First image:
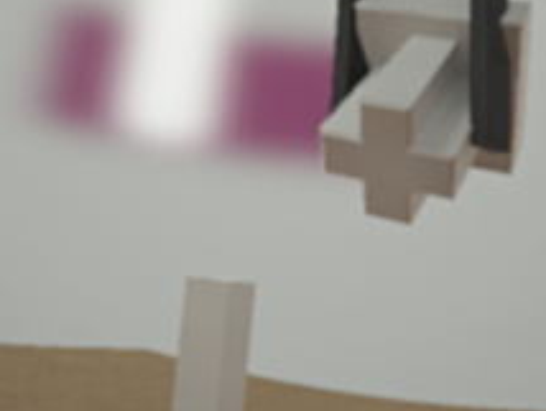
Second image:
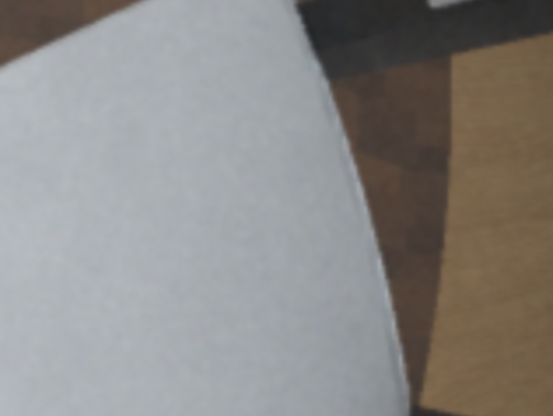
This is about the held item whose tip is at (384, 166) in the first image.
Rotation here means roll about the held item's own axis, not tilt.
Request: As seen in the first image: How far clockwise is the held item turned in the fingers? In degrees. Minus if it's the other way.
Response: 16.7
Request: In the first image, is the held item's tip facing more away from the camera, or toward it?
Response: Toward
